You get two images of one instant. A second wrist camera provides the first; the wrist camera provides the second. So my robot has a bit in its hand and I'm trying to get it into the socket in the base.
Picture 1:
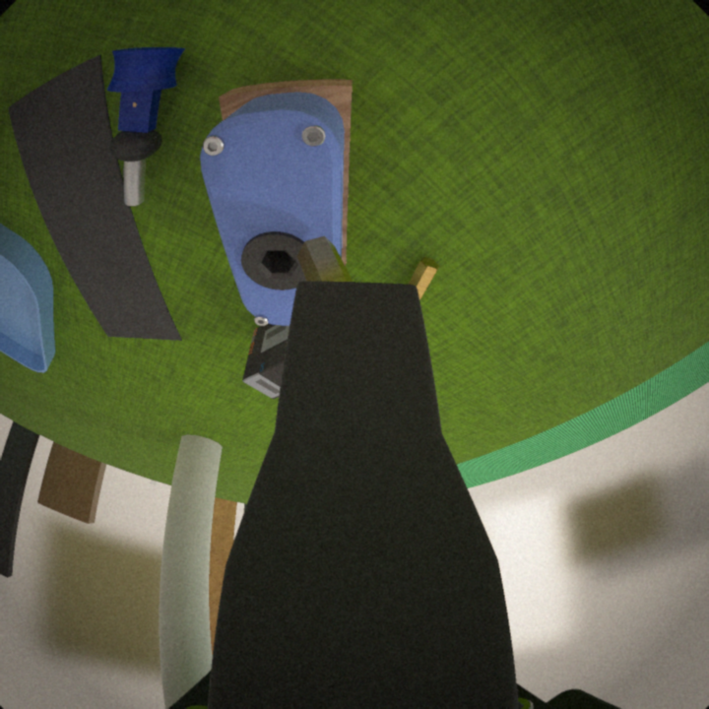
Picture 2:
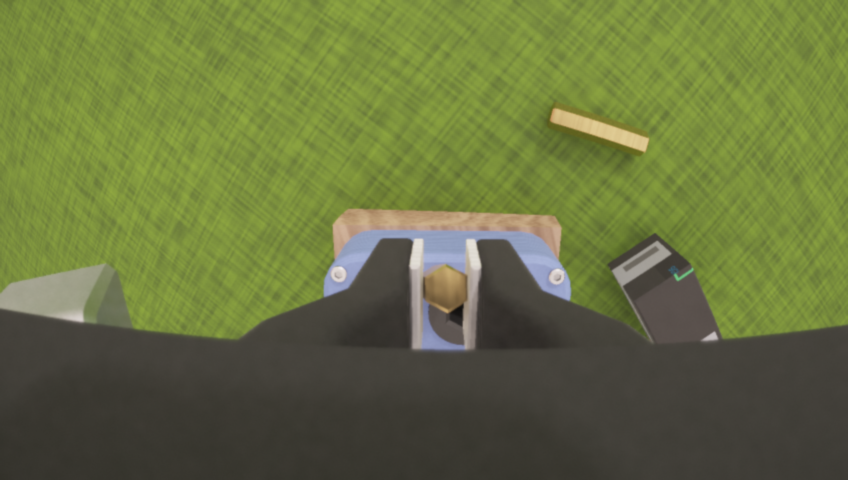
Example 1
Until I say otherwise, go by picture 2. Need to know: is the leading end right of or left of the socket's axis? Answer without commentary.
Left
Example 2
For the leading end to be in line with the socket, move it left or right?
Right
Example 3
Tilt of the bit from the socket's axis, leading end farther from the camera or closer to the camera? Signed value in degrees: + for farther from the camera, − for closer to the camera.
21
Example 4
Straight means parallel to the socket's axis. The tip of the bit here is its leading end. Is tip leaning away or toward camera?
away
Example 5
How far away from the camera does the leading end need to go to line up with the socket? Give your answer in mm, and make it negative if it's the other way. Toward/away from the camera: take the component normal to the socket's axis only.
11.5
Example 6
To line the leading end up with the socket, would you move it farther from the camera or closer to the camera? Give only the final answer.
Farther
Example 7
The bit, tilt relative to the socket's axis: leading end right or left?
Left
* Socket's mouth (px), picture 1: [277, 264]
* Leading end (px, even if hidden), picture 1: [315, 249]
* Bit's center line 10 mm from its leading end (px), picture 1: [328, 279]
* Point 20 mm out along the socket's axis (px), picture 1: [263, 324]
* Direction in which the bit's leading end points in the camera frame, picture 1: [-0.36, -0.85, 0.39]
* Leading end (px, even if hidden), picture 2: [434, 283]
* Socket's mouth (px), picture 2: [464, 314]
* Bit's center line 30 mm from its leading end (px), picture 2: [444, 287]
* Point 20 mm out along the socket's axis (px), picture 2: [467, 351]
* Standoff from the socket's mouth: 4.1 mm
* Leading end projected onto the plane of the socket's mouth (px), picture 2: [434, 277]
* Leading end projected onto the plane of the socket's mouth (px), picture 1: [316, 239]
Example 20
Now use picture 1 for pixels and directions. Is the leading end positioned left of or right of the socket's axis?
Right
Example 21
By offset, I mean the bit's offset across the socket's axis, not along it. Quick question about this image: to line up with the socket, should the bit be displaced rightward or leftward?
It should be displaced leftward.
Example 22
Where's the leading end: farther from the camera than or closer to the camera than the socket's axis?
Closer
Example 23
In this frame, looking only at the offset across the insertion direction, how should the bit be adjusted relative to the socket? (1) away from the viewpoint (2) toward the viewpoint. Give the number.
1
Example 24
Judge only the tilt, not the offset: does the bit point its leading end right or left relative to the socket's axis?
Left
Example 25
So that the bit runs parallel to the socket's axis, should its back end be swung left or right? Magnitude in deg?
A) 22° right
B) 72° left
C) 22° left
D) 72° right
C
